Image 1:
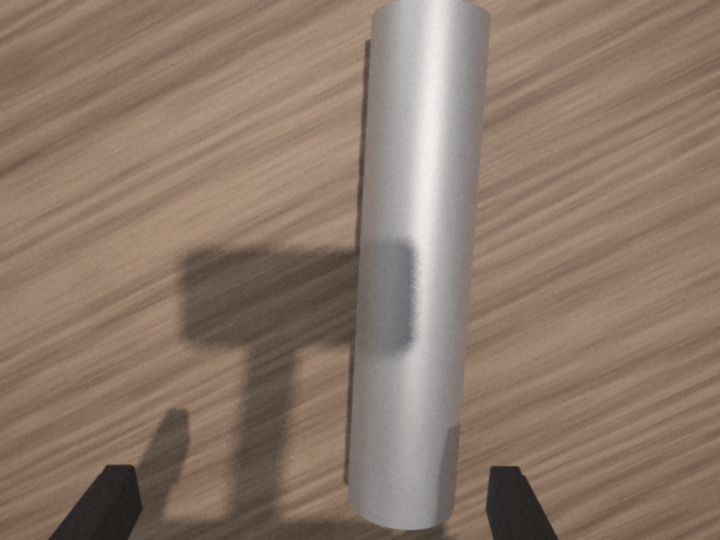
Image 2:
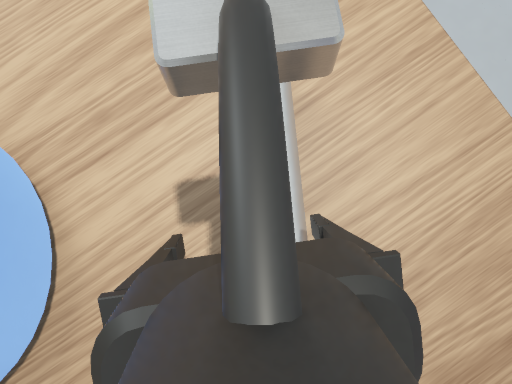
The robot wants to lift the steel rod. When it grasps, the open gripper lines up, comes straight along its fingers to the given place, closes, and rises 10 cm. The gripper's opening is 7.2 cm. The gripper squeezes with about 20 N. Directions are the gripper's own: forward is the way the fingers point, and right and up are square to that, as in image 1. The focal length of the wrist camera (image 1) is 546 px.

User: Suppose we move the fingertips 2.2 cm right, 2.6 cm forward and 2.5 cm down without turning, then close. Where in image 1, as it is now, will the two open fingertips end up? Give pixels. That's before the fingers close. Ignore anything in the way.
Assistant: (271, 488) and (540, 489)

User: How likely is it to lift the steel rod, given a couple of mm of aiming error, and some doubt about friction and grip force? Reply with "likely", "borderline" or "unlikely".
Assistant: unlikely
